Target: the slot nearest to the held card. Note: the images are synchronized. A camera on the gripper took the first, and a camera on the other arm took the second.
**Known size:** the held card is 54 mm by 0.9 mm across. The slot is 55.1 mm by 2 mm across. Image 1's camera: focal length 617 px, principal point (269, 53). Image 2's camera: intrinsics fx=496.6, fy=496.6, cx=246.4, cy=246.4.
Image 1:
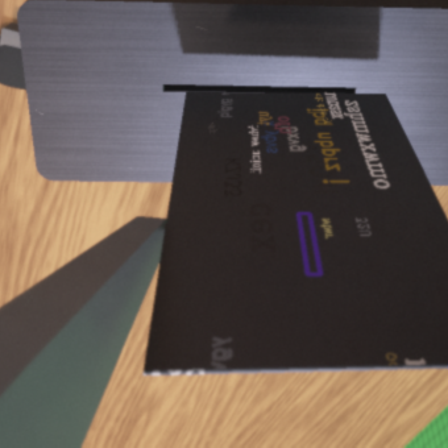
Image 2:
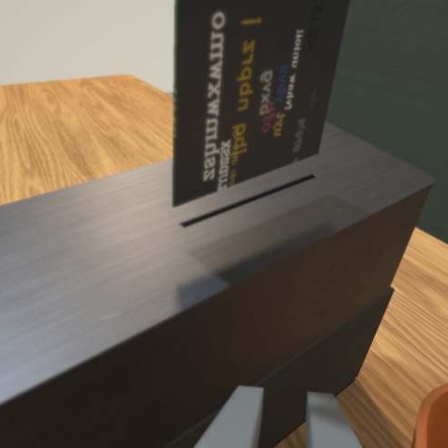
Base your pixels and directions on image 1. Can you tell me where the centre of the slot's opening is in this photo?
(260, 89)
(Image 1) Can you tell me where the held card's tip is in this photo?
(286, 94)
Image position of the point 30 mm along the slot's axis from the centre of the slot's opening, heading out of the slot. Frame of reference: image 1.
(261, 142)
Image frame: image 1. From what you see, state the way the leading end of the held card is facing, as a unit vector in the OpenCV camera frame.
[-0.05, -0.40, 0.92]
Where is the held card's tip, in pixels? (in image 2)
(253, 177)
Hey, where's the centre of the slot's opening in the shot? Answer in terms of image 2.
(255, 197)
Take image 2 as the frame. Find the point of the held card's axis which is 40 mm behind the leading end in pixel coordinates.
(272, 22)
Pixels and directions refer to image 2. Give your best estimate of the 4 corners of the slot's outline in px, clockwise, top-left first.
(181, 223), (312, 173), (316, 176), (185, 226)
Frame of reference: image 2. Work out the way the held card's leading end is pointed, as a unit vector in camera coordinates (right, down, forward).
[-0.10, 0.79, 0.60]
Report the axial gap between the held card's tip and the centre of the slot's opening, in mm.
10.8 mm
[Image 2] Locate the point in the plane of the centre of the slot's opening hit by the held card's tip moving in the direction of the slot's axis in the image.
(248, 210)
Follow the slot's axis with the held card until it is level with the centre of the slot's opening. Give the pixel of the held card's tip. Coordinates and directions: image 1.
(284, 77)
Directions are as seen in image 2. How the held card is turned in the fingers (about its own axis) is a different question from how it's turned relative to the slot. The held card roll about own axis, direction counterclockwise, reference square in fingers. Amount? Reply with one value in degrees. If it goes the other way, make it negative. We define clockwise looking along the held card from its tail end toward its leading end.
-1
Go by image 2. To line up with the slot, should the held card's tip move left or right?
right
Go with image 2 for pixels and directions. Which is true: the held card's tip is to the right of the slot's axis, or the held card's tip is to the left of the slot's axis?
left
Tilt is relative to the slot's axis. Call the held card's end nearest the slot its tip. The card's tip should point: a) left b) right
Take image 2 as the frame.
a
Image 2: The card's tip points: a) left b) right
b
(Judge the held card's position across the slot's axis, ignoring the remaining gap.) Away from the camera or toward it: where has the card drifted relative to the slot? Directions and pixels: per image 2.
Toward it
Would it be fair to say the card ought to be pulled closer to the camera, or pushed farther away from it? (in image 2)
pushed
